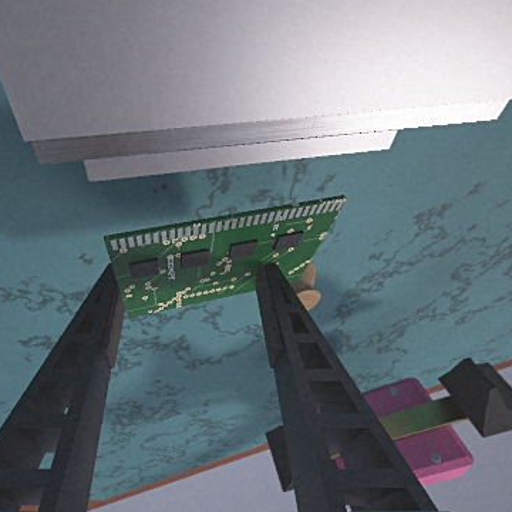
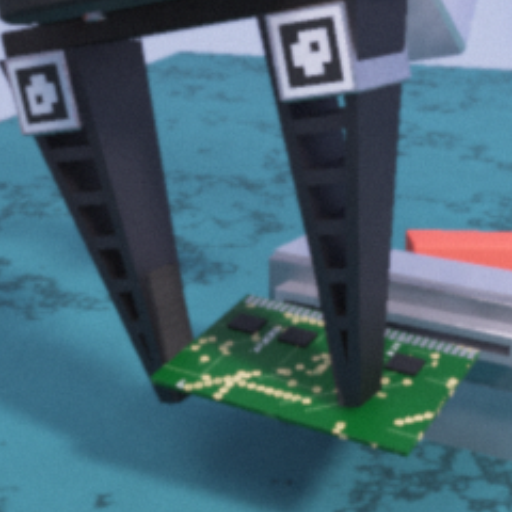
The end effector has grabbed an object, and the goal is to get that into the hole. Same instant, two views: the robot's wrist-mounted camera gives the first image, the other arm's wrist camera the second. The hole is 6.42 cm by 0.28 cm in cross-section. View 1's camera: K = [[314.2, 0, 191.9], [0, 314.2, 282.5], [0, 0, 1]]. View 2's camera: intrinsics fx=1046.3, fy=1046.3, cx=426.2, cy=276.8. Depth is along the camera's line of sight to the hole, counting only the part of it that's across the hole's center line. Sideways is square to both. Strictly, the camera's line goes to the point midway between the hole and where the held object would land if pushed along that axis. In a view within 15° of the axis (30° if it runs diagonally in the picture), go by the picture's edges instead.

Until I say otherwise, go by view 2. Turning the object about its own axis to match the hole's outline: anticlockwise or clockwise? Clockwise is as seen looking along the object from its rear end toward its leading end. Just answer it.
anticlockwise
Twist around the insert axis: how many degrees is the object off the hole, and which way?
2°, clockwise
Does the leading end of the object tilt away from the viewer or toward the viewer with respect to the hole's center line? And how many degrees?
7 degrees toward
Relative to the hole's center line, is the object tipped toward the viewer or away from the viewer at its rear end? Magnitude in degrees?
7 degrees away
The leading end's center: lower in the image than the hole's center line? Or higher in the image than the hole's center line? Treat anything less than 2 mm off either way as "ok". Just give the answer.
higher
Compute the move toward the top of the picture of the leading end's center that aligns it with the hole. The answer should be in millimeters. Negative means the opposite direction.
-5
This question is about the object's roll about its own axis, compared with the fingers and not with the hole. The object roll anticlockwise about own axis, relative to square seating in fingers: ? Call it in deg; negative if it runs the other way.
-15
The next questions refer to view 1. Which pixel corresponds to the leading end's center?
[232, 215]
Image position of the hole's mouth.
[244, 157]
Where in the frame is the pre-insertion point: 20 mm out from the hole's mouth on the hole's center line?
[235, 227]
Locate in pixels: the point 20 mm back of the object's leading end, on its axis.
[223, 263]
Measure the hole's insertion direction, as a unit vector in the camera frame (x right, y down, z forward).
[0.00, -0.68, -0.73]
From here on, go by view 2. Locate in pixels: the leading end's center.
[358, 323]
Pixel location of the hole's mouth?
[391, 326]
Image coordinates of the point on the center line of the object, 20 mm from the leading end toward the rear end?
[319, 365]
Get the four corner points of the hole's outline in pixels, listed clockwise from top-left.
[283, 299], [510, 346], [509, 356], [283, 308]
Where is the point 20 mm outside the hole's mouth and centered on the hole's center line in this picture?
[354, 353]
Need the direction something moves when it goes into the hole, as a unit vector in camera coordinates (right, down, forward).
[0.41, -0.28, 0.87]
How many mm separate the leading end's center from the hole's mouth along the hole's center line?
13 mm
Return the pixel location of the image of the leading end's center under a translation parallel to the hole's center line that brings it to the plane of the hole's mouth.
[381, 308]
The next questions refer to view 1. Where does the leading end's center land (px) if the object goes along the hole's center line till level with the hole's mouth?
[238, 167]
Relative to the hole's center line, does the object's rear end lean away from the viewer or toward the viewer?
away
